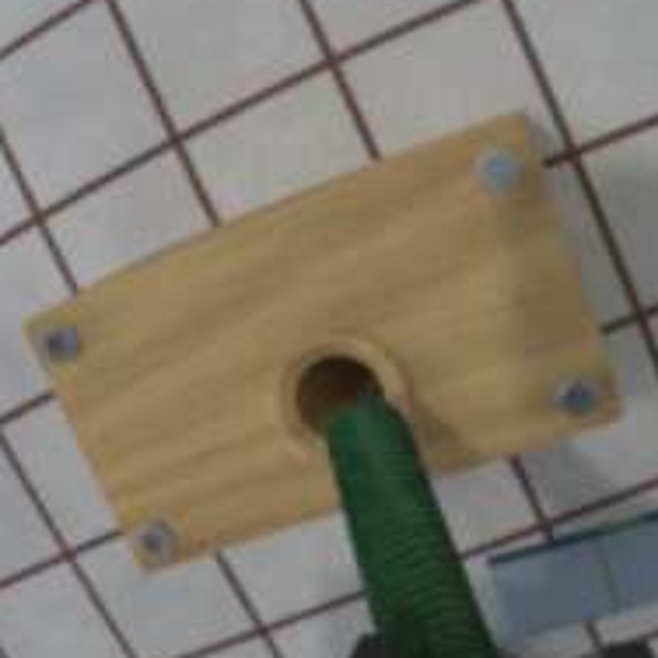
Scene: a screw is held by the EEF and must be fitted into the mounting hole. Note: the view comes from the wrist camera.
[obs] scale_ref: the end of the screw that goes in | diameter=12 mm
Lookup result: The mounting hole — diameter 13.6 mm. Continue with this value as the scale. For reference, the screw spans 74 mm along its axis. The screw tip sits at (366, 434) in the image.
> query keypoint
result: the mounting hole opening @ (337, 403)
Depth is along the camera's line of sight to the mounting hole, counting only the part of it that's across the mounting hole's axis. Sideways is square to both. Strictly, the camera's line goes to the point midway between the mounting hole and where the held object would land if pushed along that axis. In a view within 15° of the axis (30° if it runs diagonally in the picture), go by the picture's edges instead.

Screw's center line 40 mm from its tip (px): (430, 631)
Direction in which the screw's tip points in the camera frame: [-0.27, -0.57, 0.78]
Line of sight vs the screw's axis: 34 degrees
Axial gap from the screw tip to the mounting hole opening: 6 mm
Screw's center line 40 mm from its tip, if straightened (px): (311, 567)
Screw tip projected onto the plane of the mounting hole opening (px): (372, 419)
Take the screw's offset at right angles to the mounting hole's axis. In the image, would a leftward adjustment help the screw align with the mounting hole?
Yes
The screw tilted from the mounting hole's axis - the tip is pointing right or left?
Left
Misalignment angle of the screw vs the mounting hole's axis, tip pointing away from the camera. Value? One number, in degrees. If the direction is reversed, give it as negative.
-4
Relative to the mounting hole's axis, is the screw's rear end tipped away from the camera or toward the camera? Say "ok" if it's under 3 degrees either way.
Away
